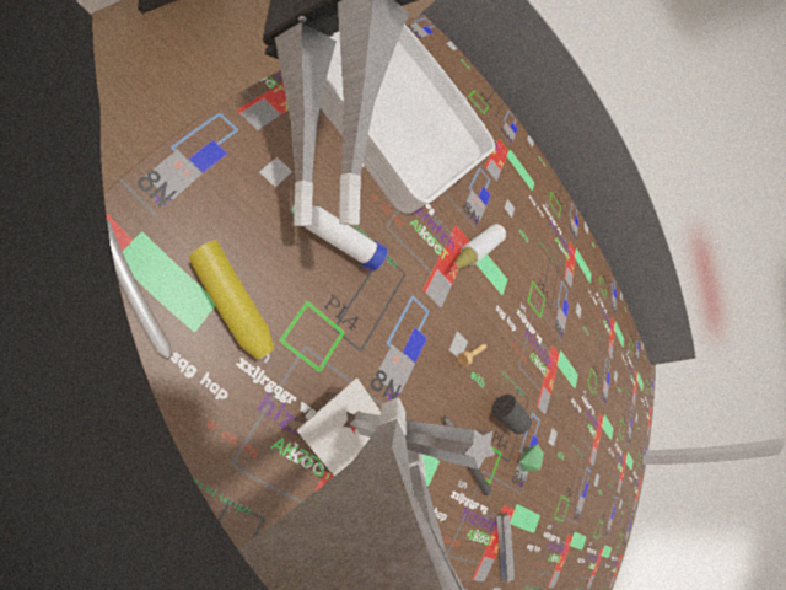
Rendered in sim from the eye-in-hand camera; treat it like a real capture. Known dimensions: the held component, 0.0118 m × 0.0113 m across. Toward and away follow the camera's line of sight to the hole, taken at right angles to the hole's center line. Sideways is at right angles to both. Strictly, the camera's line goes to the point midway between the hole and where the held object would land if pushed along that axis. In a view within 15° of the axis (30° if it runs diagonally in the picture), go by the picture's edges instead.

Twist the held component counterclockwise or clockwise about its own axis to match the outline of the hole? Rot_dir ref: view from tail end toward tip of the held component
counterclockwise
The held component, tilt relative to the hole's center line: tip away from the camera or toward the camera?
away
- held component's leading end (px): (361, 421)
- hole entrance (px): (353, 421)
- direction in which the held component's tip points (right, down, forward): [-0.48, 0.23, 0.85]
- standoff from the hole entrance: 7 mm
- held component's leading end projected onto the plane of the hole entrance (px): (354, 420)
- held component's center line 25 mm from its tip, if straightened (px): (391, 427)
